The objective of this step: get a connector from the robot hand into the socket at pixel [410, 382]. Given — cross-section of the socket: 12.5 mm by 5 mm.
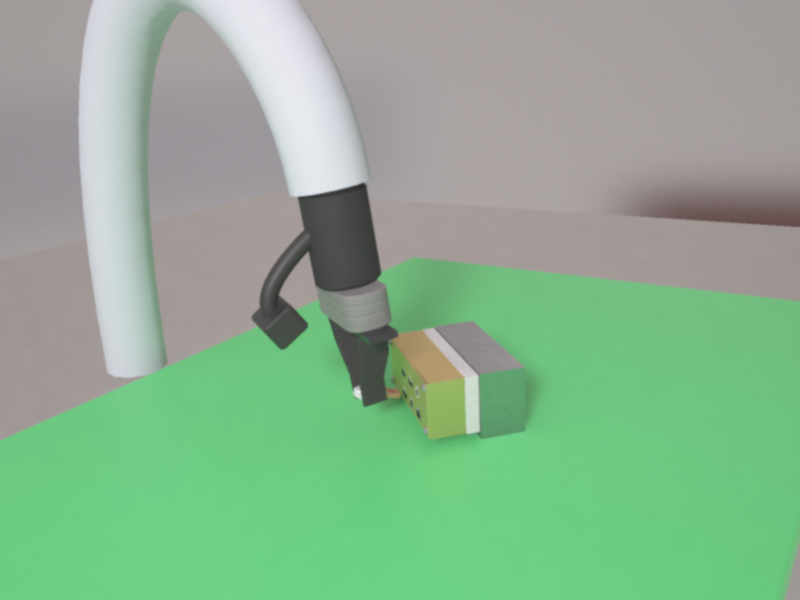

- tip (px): (398, 393)
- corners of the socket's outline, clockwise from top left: (408, 377), (412, 382), (412, 388), (408, 382)
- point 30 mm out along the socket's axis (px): (375, 388)
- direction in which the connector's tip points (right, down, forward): [0.95, 0.06, 0.31]
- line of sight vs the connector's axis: 71.8°
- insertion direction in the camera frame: [0.96, -0.13, 0.23]
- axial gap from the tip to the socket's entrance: 11 mm
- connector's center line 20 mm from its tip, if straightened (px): (375, 397)
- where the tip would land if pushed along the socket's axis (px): (410, 391)

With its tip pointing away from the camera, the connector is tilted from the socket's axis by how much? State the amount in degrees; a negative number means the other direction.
6.4

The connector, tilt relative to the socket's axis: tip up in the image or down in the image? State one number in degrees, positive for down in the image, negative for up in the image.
10.2

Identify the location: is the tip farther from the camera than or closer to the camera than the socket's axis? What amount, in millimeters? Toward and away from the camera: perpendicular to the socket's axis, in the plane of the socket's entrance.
Can't tell exactly from this view: probably between 2 mm closer and 14 mm farther. A closer look or another angle would help.

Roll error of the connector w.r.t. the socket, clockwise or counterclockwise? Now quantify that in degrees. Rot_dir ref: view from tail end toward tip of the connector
Unclear from this view: somewhere between 3.0° clockwise and 30.0° counterclockwise. A closer look or another angle would help.
